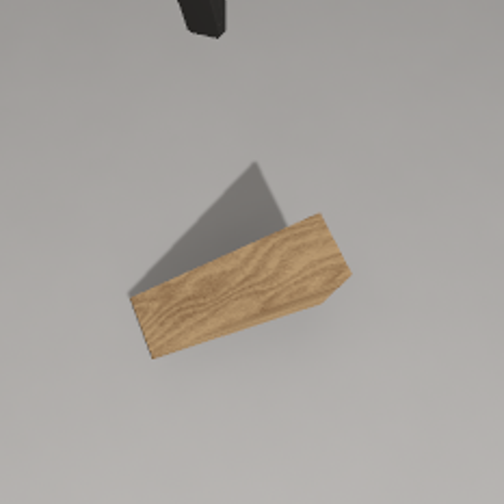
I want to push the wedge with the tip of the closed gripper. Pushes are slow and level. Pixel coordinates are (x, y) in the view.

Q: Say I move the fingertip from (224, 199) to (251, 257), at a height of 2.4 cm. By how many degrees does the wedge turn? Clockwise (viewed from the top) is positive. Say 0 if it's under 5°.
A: 0
